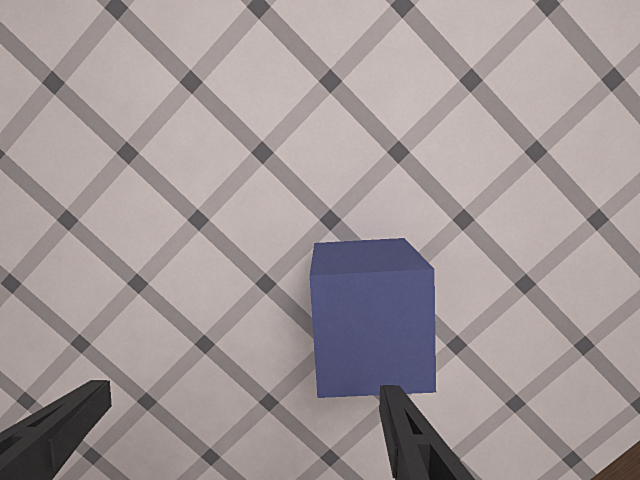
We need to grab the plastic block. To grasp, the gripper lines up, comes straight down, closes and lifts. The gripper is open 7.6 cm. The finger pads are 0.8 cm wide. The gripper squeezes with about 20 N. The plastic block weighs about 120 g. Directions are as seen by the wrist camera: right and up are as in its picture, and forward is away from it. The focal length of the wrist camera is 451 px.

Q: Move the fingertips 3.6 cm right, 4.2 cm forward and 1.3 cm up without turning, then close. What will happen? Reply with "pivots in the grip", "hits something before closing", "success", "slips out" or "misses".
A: success

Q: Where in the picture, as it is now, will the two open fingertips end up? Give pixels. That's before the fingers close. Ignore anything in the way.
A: [259, 321] and [461, 324]

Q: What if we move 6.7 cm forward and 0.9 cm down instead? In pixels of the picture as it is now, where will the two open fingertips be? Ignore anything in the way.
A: [183, 362] and [358, 365]

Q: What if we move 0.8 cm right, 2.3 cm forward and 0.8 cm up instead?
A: [165, 344] and [393, 348]
